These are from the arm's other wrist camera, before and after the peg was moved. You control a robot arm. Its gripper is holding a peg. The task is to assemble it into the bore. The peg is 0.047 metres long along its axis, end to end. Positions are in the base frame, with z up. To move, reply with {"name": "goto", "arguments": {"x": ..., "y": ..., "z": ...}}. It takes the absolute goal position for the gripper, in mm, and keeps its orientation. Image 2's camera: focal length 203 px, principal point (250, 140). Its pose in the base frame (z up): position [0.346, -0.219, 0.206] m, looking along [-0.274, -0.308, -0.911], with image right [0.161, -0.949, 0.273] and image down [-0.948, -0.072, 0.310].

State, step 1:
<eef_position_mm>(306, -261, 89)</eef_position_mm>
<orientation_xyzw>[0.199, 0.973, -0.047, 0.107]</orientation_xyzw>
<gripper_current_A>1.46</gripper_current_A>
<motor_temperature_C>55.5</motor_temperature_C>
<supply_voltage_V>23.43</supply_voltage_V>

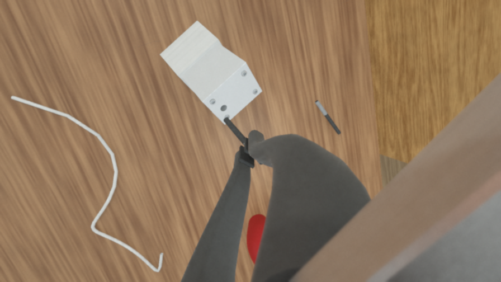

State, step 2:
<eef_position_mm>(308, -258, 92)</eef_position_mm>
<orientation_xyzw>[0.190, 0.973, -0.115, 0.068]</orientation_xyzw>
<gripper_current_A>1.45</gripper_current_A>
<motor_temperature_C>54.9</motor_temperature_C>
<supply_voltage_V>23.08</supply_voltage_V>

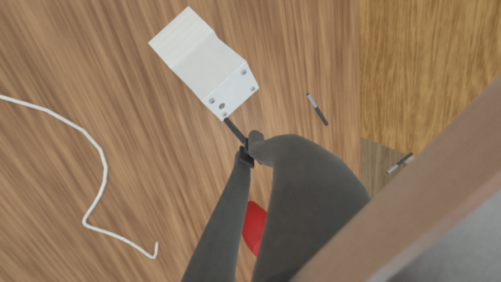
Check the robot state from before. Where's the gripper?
(308, -258, 92)
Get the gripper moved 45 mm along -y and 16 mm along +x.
{"name": "goto", "arguments": {"x": 324, "y": -303, "z": 92}}
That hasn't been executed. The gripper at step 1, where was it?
(306, -261, 89)
